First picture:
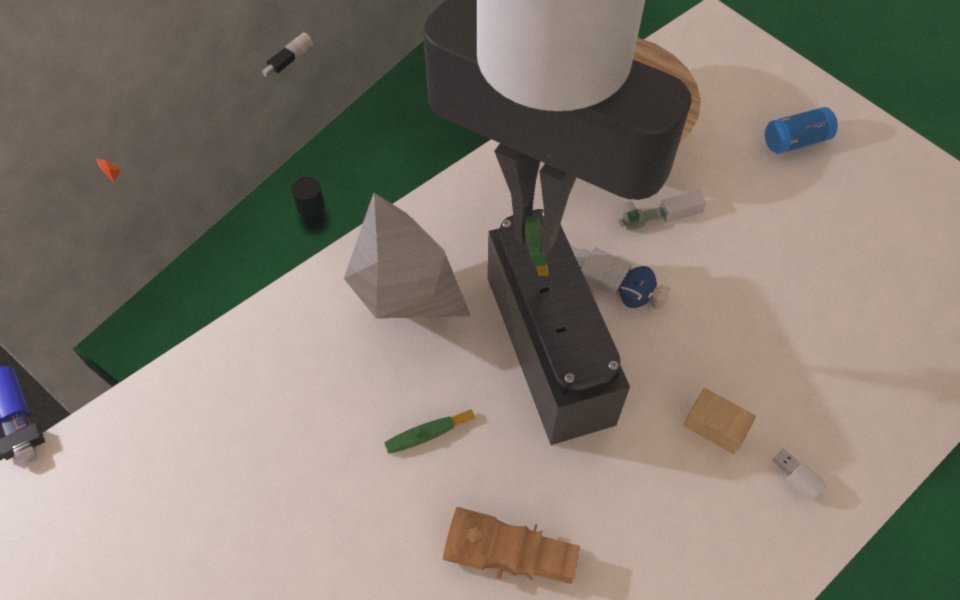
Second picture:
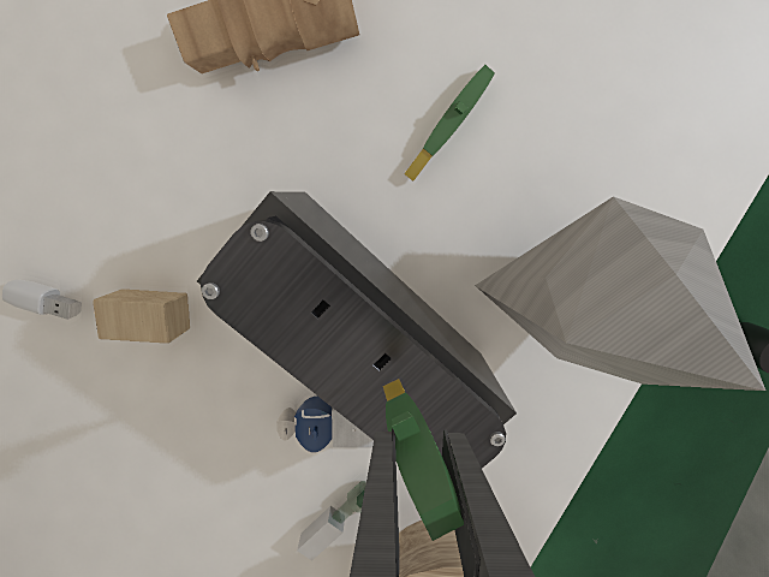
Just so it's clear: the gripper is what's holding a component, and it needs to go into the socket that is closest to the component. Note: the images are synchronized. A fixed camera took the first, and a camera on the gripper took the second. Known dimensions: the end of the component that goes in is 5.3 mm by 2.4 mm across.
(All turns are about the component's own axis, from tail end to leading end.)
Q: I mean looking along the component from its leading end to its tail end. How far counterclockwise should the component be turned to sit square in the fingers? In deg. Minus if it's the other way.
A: 25

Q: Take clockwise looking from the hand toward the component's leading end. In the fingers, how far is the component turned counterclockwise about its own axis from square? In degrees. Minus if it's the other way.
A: 25

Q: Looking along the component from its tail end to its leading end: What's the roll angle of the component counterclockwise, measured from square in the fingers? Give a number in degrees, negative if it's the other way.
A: 25
